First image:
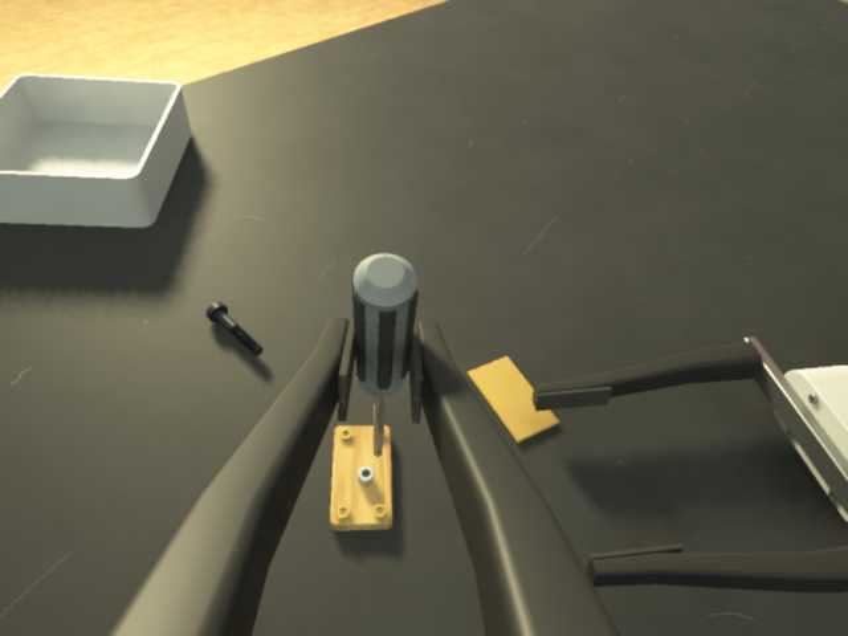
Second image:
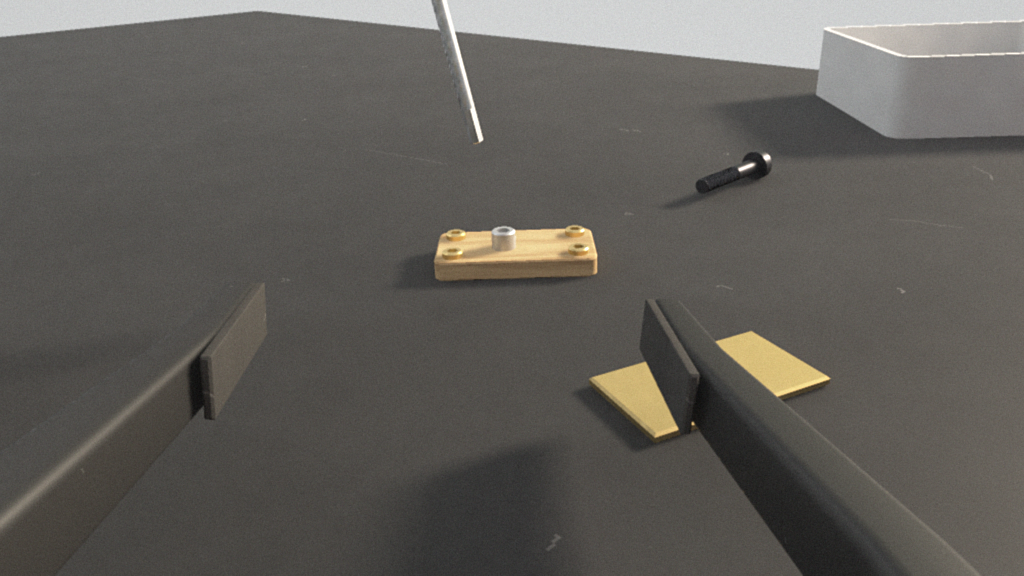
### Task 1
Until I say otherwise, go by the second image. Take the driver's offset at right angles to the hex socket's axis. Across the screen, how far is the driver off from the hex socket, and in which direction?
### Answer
6.6 mm to the left
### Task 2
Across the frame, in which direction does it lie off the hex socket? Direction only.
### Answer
left
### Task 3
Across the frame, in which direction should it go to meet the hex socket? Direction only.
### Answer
right
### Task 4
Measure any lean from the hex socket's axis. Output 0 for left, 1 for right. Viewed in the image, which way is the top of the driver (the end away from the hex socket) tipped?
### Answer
0
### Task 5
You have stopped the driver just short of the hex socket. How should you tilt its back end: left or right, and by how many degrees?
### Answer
Right, 12°
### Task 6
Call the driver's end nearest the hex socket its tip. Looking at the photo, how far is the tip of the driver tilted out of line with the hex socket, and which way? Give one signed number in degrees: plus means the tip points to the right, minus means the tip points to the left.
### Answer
12°
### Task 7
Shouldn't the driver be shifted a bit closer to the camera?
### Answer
No
